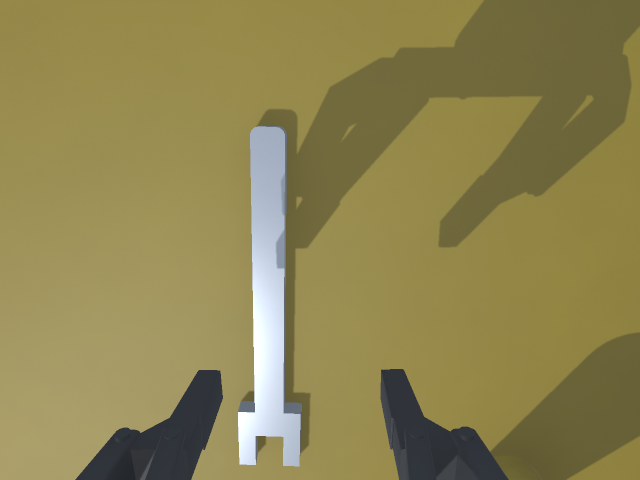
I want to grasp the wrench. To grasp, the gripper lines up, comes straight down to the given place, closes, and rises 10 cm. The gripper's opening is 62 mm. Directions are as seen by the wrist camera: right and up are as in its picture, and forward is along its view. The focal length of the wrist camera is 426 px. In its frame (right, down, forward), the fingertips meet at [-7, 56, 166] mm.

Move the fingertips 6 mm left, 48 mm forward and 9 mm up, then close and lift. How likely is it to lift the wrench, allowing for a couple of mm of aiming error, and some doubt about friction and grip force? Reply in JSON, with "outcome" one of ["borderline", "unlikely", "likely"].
{"outcome": "borderline"}

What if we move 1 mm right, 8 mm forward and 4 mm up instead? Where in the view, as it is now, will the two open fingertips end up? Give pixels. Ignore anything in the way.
[228, 368] and [380, 367]

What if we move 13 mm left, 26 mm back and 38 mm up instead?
[163, 294] and [351, 292]

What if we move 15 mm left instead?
[184, 384] and [342, 383]

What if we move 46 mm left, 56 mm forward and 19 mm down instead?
[159, 383] and [277, 382]

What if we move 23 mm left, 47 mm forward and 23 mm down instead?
[198, 397] and [321, 396]

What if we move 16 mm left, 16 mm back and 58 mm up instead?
[165, 234] and [340, 232]

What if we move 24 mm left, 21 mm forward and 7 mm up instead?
[179, 352] and [319, 351]
